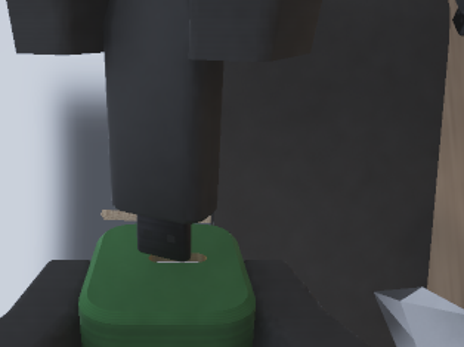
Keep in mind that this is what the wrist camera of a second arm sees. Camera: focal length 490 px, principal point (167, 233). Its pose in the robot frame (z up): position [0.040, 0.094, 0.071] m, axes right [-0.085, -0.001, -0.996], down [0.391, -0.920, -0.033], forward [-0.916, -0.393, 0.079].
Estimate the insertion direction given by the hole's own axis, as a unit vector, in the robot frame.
[0.00, -1.00, 0.00]

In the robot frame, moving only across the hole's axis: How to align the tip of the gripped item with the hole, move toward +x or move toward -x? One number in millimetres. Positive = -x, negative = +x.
+5.5

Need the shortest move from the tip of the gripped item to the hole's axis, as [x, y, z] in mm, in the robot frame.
[-5.5, 0.0, -1.7]

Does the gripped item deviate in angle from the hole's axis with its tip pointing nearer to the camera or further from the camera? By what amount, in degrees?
1° further

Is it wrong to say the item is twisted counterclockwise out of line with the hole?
Yes

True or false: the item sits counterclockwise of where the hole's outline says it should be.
False.

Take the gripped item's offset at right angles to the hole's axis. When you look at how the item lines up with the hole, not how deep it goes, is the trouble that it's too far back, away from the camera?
No

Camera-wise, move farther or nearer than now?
Farther
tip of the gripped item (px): (163, 254)
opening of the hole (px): (177, 257)
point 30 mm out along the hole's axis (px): (179, 51)
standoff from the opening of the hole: 3.1 mm
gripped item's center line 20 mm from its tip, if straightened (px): (163, 111)
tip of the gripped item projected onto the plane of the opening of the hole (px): (163, 273)
